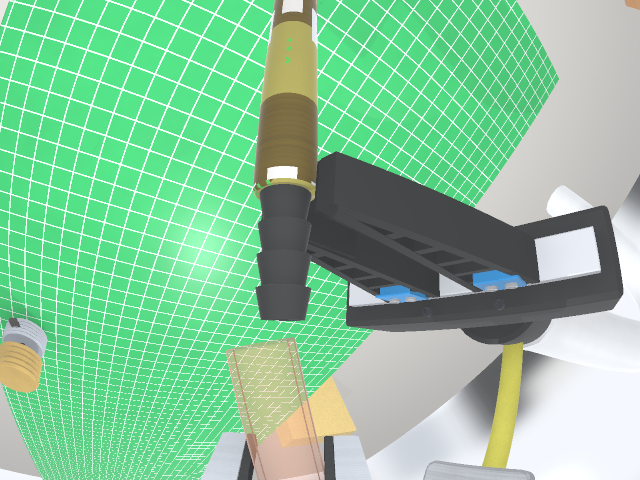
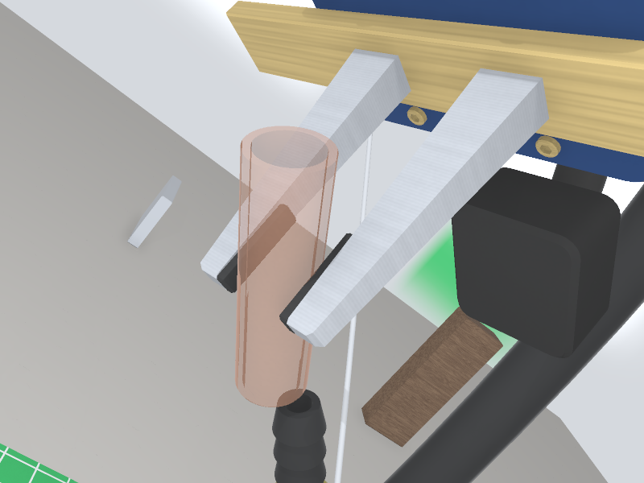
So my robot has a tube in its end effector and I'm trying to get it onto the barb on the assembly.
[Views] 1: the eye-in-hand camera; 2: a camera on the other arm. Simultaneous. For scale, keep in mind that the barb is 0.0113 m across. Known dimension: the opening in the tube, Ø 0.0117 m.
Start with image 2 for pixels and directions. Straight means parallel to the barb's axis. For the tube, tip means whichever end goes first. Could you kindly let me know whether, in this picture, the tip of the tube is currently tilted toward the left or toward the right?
The tip is tilted toward the left.
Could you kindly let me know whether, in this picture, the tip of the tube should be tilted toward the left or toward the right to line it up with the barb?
The tip should be tilted toward the right.
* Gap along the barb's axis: 5.0 mm
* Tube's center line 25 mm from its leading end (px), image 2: (278, 285)
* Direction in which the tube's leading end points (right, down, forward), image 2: [-0.10, 0.79, 0.60]
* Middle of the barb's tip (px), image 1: (282, 320)
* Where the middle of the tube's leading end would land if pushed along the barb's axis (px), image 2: (272, 397)
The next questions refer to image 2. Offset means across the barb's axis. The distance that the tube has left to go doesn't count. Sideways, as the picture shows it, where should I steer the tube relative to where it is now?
Further right
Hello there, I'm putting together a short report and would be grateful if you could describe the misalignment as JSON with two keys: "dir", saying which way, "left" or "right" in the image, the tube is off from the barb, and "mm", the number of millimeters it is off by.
{"dir": "left", "mm": 5.3}
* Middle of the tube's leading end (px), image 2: (271, 378)
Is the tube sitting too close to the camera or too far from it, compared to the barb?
Too far
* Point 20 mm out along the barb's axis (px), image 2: (296, 321)
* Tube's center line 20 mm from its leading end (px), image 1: (280, 433)
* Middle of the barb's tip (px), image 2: (298, 403)
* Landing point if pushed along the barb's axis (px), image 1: (260, 320)
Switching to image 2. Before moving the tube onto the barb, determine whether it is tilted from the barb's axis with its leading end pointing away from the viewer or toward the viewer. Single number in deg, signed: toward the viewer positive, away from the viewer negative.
-11
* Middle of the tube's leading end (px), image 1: (260, 344)
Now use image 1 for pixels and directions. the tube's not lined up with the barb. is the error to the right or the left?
to the left
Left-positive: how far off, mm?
4.6 mm
